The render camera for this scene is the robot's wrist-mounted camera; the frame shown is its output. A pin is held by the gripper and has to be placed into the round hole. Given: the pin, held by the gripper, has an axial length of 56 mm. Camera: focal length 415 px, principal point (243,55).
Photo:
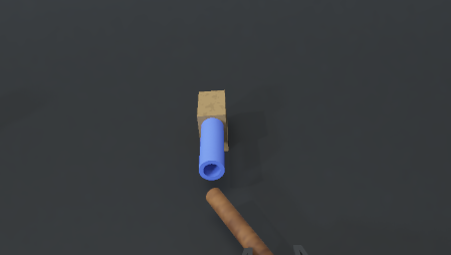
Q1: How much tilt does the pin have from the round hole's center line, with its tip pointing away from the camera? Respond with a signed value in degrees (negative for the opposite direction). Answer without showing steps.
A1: -2

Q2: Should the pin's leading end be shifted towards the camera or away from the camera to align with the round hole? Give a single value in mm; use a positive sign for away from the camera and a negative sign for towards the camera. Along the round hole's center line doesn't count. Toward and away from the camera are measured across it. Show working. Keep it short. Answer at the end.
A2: Tip at (212,193), round hole at (211,170)
Gap along the axis ≈ 9.6 mm
Pushed straight in, it lands at (212,174)
Its miss has a component of 4.5 px away from the camera
Scale that way ≈ 1.97 px/mm
Offset = 4.5 / 1.97 = 2.3 mm
So: -2.3

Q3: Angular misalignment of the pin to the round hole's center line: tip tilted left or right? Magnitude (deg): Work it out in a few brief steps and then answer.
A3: Tip at (212,193)
20 mm back along its center line: (243,232)
If it were straight, that would be at (211,239)
The difference has a component of 32.1 px right
At about 3.03 px/mm, that's 32.1 / 3.03 = 10.6 mm
Its rear end leans asin(10.6 / 20) = 32° that way, so its tip points left
So: 32° left

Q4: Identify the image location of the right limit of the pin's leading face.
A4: (217,190)

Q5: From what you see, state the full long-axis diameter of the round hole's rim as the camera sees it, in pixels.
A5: 17

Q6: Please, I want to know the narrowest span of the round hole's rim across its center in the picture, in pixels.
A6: 13

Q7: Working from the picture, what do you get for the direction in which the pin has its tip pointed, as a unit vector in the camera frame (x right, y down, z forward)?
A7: [-0.57, -0.41, 0.71]

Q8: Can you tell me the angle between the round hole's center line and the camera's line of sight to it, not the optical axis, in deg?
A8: 42

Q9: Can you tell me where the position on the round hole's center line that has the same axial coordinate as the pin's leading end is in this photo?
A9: (211,188)
